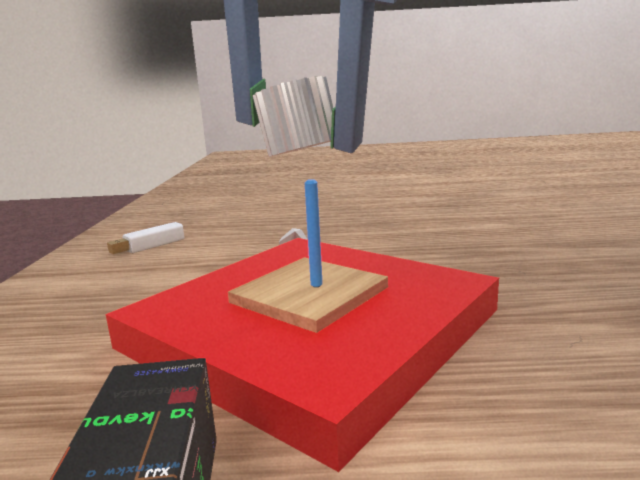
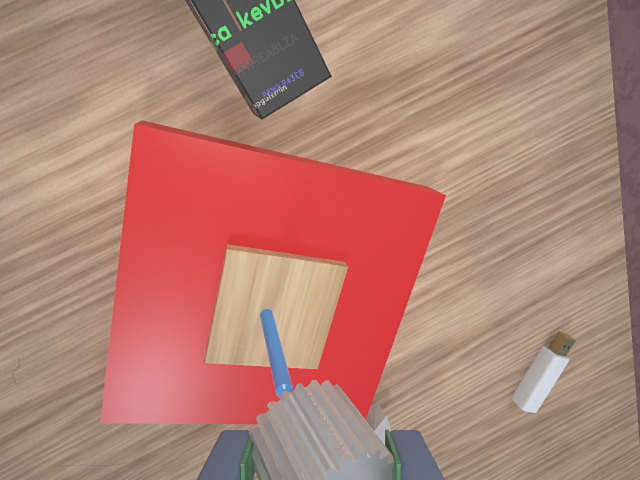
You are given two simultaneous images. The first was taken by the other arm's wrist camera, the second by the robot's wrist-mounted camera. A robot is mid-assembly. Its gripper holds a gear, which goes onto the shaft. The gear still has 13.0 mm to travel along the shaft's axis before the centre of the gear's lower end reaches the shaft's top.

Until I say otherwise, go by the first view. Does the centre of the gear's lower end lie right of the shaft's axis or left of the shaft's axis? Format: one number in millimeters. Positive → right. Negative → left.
-1.7

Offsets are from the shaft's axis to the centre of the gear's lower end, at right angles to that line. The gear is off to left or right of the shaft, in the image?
Left

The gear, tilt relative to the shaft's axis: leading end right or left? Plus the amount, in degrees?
Right, 11 degrees

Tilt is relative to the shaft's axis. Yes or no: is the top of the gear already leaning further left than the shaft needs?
yes

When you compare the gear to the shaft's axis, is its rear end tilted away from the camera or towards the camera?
Away

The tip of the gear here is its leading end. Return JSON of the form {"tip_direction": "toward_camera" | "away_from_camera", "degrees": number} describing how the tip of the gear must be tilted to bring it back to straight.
{"tip_direction": "away_from_camera", "degrees": 8}
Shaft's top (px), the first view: [310, 180]
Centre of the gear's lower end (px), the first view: [304, 147]
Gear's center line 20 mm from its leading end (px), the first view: [292, 97]
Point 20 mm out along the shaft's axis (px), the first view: [307, 129]
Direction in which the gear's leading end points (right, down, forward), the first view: [0.24, 0.96, 0.16]
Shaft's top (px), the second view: [285, 393]
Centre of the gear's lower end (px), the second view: [299, 425]
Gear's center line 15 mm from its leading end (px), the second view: [326, 471]
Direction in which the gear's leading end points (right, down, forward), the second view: [-0.47, -0.36, 0.81]
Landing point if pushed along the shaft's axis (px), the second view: [291, 392]
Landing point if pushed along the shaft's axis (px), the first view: [306, 179]
